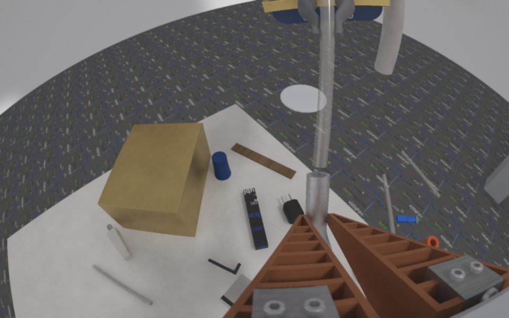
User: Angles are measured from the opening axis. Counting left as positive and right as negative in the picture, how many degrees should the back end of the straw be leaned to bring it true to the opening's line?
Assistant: 5°
